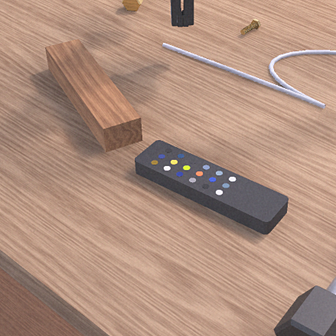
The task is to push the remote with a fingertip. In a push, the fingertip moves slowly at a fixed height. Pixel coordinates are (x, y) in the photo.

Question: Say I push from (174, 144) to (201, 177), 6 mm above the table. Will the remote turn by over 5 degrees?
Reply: Yes
